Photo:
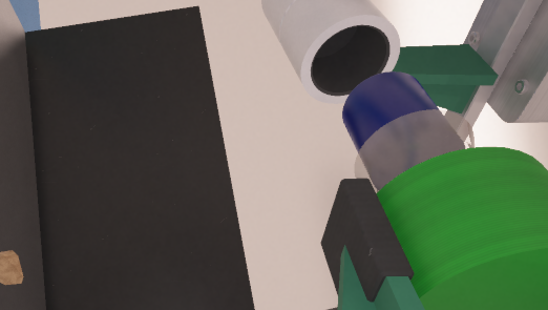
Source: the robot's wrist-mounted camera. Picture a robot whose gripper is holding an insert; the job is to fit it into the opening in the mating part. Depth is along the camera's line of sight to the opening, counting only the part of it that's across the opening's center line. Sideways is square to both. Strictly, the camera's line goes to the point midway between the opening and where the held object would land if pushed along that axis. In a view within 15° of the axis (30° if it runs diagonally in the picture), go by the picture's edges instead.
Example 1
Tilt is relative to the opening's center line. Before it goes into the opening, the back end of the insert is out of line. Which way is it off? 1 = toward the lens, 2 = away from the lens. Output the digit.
1
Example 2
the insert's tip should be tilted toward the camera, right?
yes
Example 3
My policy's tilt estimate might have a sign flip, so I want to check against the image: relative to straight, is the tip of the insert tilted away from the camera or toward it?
The tip is tilted away from the camera.
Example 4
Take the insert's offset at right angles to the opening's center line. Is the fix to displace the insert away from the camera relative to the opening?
Yes
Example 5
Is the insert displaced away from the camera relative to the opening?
No
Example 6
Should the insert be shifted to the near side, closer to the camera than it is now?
No
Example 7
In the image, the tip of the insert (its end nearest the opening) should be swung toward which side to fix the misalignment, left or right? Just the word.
left
